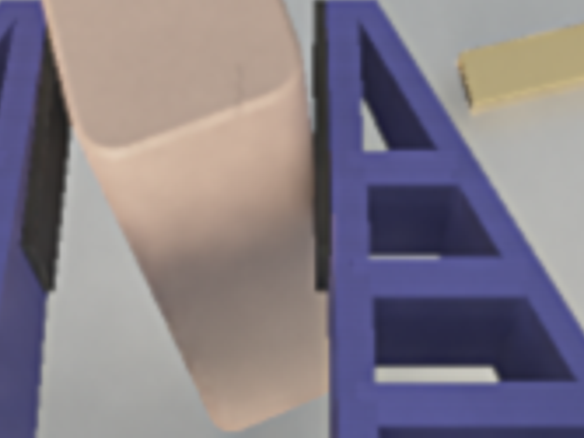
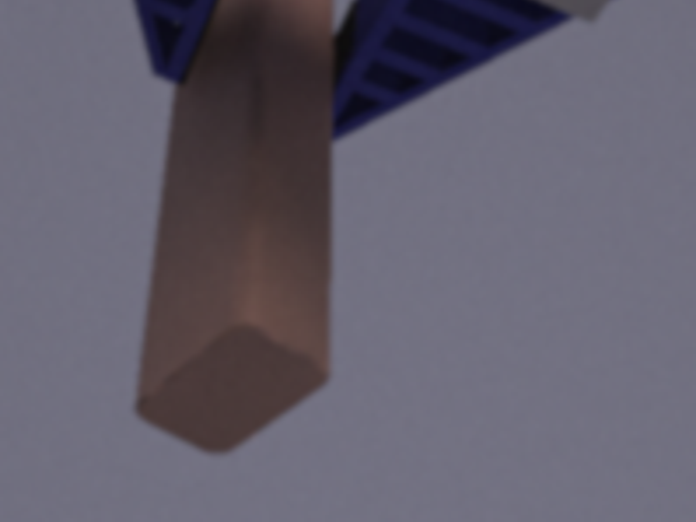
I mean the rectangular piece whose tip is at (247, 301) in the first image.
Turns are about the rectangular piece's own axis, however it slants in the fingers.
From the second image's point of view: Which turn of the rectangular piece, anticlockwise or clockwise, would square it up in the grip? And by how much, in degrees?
Anticlockwise, 19°
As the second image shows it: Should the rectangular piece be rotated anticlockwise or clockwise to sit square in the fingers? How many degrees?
Anticlockwise, 19°
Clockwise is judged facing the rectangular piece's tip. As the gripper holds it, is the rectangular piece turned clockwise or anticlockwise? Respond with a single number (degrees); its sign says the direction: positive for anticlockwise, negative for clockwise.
-19
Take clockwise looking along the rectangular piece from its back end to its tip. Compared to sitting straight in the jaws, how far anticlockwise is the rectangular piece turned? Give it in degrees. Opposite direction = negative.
+19
